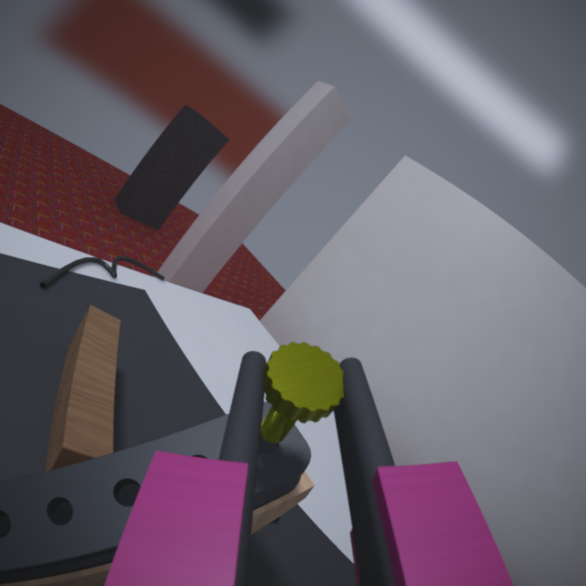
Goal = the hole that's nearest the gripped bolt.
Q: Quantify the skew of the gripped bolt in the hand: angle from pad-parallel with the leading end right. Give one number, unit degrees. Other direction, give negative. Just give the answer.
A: -13

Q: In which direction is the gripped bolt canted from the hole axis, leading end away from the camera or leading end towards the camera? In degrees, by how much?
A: Towards, 1°

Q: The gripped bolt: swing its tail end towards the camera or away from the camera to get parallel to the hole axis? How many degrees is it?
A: Towards, 1°
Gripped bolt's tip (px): x=272, y=431
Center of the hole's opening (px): x=265, y=440
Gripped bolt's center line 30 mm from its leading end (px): x=299, y=388
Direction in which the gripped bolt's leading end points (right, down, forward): [-0.31, 0.74, 0.60]
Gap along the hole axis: 9.7 mm
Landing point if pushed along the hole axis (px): x=269, y=442
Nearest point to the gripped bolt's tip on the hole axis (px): x=267, y=429
